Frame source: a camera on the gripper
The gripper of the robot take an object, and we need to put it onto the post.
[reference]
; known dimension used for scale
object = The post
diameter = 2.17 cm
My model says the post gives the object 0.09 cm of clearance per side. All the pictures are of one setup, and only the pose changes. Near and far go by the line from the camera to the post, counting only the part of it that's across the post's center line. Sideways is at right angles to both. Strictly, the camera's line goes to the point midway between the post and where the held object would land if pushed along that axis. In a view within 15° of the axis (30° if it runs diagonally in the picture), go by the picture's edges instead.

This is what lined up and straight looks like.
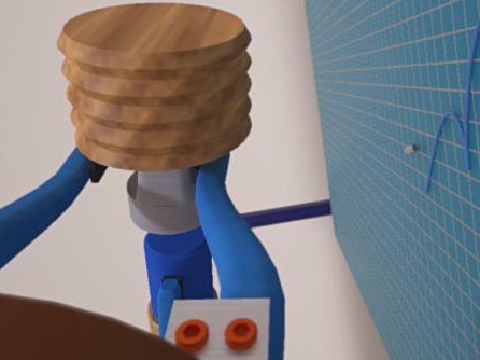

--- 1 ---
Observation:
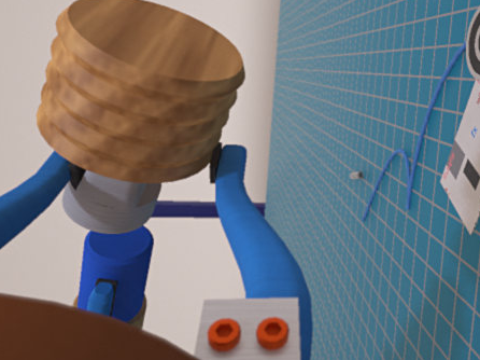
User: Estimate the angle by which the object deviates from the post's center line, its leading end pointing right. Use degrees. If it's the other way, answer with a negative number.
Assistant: -7
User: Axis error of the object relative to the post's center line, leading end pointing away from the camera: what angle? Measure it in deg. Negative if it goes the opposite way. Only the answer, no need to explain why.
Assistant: +3

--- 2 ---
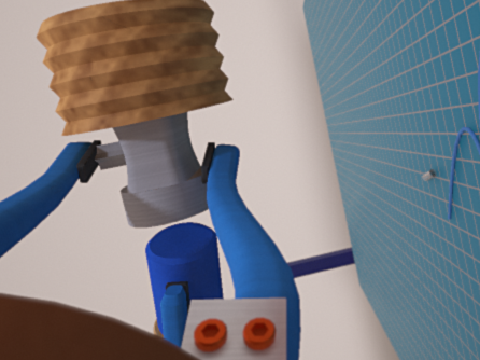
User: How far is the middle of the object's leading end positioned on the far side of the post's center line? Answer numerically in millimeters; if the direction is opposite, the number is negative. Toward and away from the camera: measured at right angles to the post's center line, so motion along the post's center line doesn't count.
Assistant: +2
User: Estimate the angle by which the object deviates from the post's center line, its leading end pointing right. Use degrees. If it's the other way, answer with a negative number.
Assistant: +5
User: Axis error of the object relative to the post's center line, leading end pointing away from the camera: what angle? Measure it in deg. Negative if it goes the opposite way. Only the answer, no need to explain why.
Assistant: -17

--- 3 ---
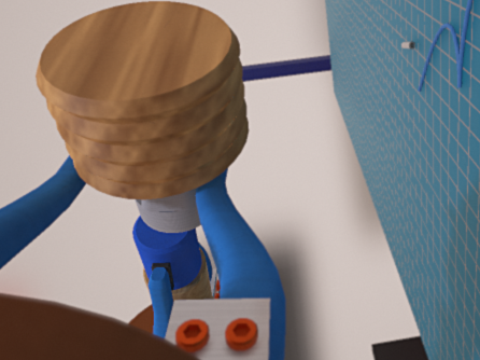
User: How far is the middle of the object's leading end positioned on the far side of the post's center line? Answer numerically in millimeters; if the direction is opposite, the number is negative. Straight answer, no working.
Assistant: -5
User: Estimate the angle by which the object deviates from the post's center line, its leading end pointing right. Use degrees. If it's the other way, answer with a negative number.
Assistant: +2
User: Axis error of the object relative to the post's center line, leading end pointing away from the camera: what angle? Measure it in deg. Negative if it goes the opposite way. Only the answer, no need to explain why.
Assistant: -6
